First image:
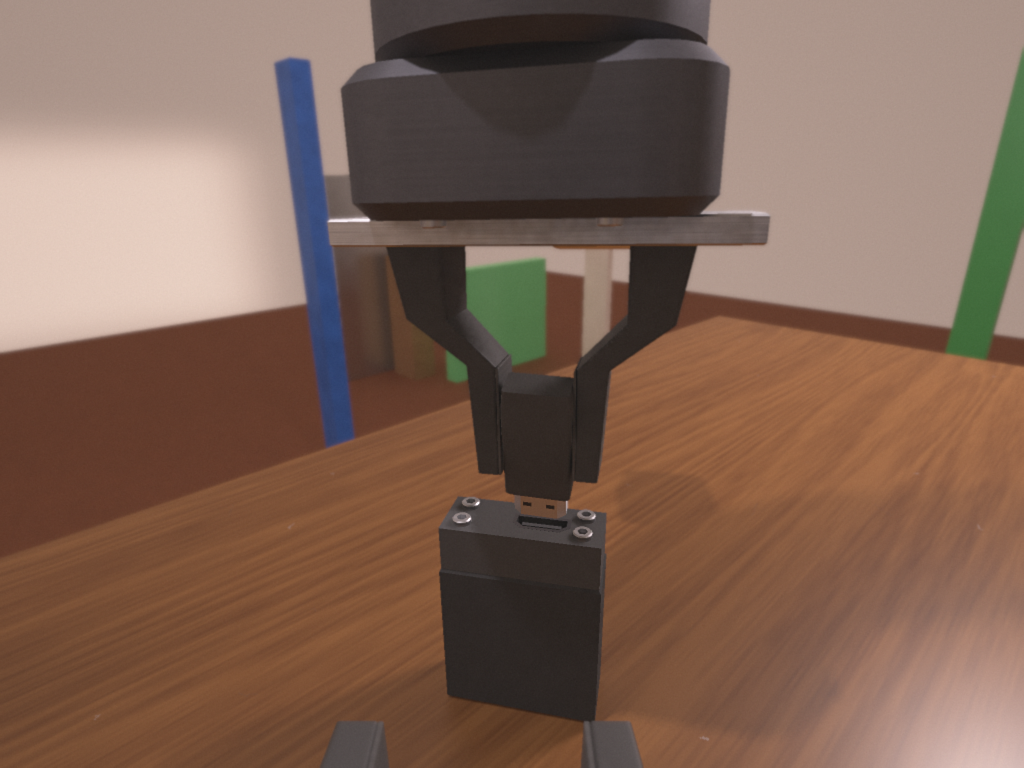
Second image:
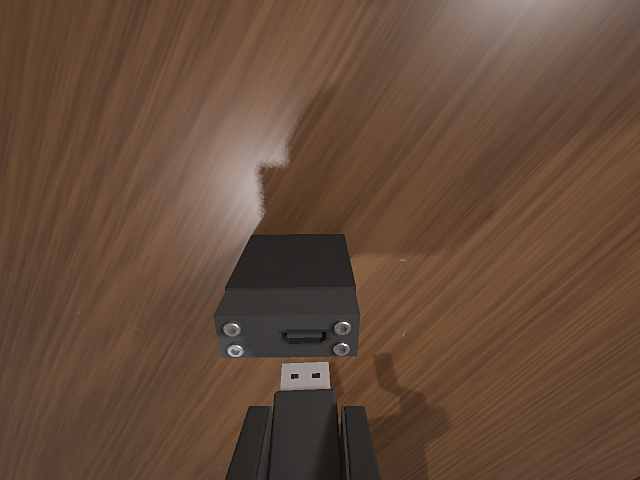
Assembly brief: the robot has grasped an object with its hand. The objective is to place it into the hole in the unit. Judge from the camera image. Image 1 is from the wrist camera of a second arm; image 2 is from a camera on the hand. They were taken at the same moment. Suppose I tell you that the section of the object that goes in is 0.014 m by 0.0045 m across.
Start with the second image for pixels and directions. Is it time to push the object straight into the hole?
No. Tilt the object's back end 2.3° left and 13.9° towards the camera, pivoting on its leading end. Shift the object 1 mm left and 5 mm towards the camera. Then slide it straight in.

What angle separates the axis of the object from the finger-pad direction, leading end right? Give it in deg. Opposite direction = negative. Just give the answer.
-2.5
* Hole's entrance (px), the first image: [541, 523]
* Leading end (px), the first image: [540, 510]
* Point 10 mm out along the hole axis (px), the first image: [541, 492]
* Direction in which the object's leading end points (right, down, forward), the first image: [0.04, 0.83, 0.56]
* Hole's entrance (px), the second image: [304, 337]
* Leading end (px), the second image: [305, 365]
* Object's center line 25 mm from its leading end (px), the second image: [305, 466]
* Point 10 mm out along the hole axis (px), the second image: [303, 363]
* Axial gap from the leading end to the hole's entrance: 7 mm
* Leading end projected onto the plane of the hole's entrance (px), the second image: [306, 348]
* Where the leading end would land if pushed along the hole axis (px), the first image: [540, 532]

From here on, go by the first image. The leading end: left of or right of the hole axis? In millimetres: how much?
0 mm

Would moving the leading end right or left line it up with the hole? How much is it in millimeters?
0 mm
